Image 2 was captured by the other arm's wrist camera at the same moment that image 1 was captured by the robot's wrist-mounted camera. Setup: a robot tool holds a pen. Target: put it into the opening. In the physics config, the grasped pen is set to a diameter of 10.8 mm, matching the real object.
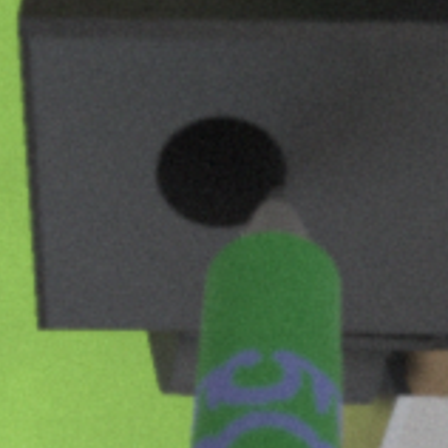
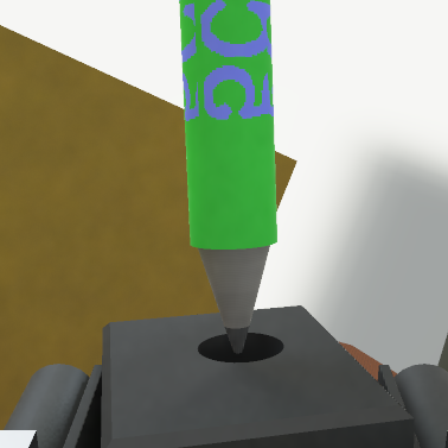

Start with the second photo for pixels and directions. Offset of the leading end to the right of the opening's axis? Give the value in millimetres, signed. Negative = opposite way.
-0.4
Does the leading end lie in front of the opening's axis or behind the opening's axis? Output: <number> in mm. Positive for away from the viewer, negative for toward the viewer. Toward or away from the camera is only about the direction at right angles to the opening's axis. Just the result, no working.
-5.0
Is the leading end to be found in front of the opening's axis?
yes
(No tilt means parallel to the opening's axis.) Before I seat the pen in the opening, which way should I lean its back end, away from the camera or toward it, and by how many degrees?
Toward the camera, by 3 degrees.
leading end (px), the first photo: (277, 193)
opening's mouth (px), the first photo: (221, 173)
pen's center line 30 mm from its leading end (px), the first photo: (267, 418)
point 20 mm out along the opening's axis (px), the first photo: (221, 313)
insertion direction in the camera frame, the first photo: [-0.01, -0.60, 0.80]
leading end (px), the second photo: (238, 352)
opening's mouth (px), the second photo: (240, 346)
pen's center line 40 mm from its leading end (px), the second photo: (225, 25)
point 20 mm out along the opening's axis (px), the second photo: (235, 197)
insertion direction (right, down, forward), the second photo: [0.03, 0.98, 0.18]
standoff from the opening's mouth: 1.1 mm
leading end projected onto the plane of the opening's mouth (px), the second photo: (238, 360)
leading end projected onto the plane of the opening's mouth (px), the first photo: (276, 186)
